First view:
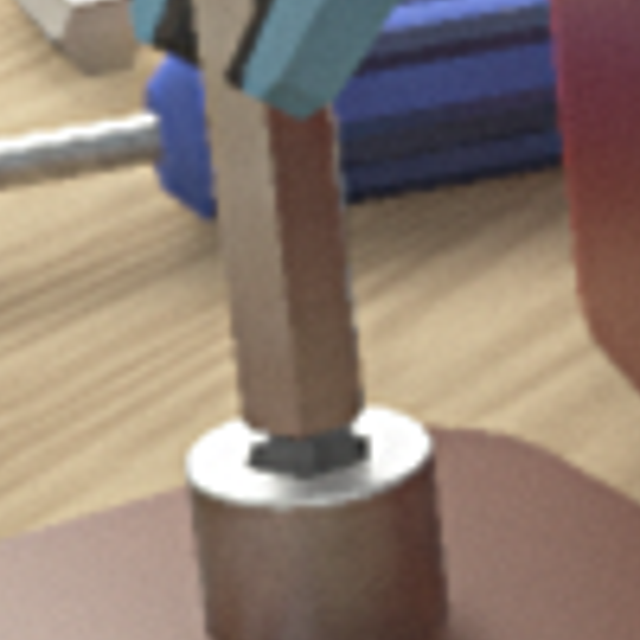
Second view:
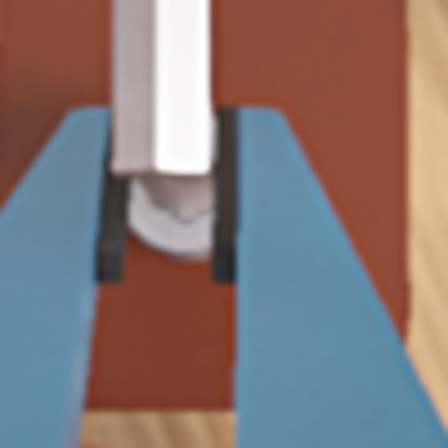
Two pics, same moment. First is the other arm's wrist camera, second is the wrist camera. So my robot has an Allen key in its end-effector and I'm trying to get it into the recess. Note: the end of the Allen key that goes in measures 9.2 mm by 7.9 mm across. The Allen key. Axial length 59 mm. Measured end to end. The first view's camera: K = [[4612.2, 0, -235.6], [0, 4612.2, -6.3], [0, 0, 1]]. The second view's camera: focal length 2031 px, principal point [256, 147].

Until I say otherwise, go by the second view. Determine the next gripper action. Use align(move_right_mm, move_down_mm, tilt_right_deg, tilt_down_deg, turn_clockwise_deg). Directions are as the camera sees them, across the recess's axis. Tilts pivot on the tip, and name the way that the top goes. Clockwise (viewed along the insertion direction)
align(-0.1, -0.1, 0, 0, 0)
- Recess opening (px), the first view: [307, 451]
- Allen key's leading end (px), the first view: [304, 419]
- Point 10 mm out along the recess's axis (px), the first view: [291, 311]
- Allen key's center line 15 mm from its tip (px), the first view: [280, 207]
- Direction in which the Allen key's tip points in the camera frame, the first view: [0.13, 0.95, 0.28]
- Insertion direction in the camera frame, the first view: [0.14, 0.95, 0.28]
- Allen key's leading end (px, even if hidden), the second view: [186, 181]
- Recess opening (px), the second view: [186, 182]
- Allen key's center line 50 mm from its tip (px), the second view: [164, 127]
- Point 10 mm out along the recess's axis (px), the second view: [182, 173]
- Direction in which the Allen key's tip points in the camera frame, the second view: [0.01, 0.11, 0.99]
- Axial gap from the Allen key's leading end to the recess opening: 2.3 mm
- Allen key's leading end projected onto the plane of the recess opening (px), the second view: [187, 183]
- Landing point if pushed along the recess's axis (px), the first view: [308, 450]
